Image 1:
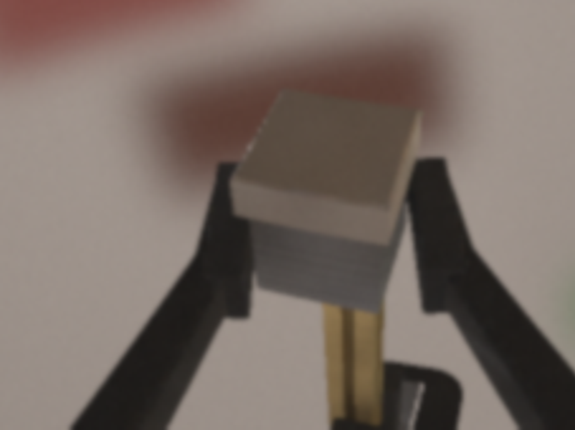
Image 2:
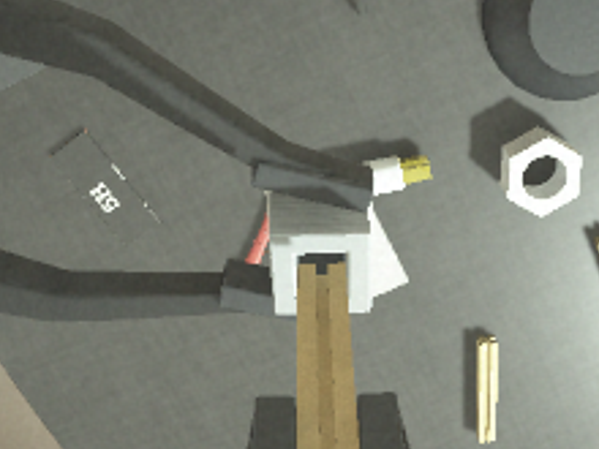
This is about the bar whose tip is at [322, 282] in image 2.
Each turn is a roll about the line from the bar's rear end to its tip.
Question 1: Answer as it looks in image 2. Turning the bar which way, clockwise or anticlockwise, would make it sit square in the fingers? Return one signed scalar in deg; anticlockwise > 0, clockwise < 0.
0
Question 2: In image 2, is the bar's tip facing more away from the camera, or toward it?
Away
